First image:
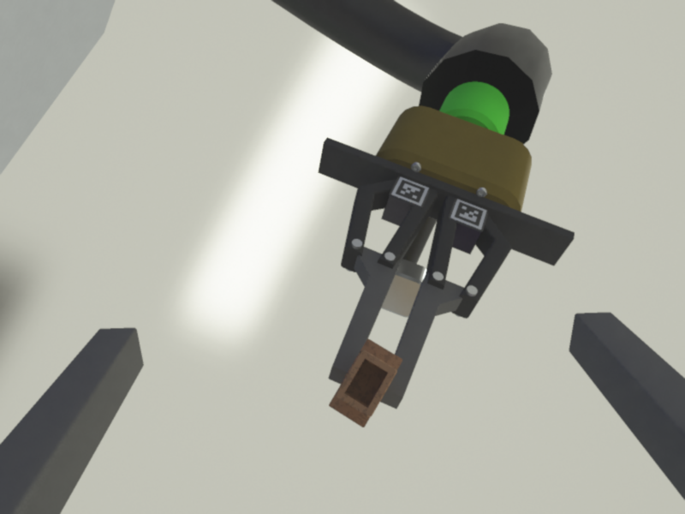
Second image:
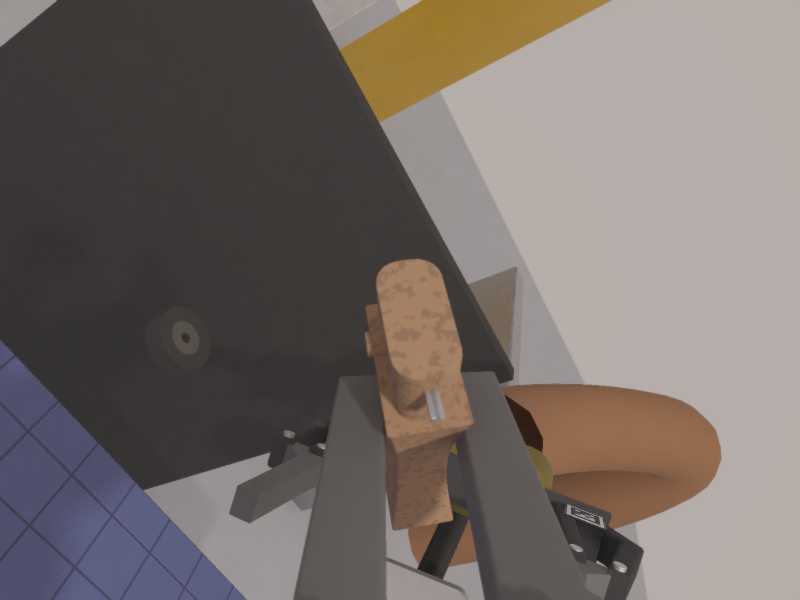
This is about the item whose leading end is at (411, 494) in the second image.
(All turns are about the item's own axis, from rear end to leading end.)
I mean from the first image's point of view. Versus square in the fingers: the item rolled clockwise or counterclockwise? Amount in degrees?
Clockwise, 8 degrees
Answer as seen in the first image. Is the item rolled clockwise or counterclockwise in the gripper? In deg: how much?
Clockwise, 8 degrees
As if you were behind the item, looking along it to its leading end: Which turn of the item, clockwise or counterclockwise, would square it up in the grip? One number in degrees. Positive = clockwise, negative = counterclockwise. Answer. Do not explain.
8
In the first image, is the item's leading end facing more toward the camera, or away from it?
Toward
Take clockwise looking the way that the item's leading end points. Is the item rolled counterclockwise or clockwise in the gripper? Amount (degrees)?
Counterclockwise, 8 degrees
